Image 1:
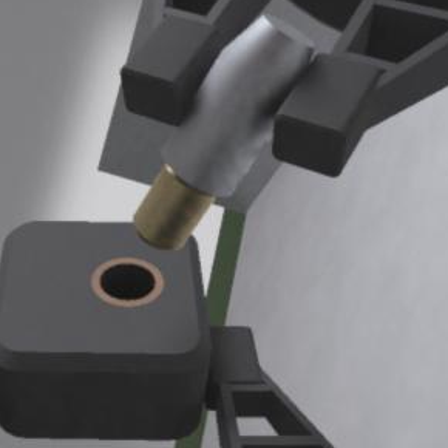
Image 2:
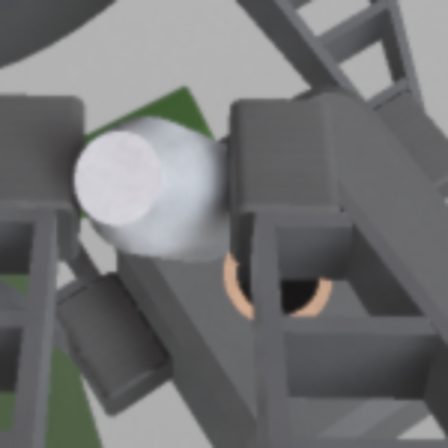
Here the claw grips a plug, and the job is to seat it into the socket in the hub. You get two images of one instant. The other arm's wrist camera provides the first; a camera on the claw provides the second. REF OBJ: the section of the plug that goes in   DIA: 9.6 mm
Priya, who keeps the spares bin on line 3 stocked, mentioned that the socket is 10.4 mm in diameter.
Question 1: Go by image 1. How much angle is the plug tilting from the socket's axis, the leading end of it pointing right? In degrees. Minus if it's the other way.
-26

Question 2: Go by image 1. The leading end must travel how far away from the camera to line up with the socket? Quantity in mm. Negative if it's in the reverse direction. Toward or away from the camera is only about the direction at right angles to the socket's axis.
4.8

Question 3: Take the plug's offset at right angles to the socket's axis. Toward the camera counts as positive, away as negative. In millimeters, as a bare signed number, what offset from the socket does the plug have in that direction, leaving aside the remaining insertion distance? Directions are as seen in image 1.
4.8

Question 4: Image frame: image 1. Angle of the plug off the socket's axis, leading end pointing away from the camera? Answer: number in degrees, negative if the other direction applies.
-7

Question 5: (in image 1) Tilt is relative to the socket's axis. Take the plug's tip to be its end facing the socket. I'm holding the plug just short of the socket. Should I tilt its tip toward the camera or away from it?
Away from the camera.
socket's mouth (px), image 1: [127, 281]
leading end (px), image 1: [153, 237]
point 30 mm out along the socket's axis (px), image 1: [132, 140]
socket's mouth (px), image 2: [277, 274]
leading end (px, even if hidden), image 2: [235, 209]
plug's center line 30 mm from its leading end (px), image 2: [148, 186]
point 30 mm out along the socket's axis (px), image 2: [300, 169]
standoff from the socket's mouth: 14.6 mm
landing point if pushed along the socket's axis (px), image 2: [228, 257]
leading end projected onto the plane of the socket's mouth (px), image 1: [149, 300]

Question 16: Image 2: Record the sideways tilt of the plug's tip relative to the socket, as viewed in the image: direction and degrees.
Right, 15°

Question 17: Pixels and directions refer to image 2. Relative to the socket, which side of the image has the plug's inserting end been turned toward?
Right
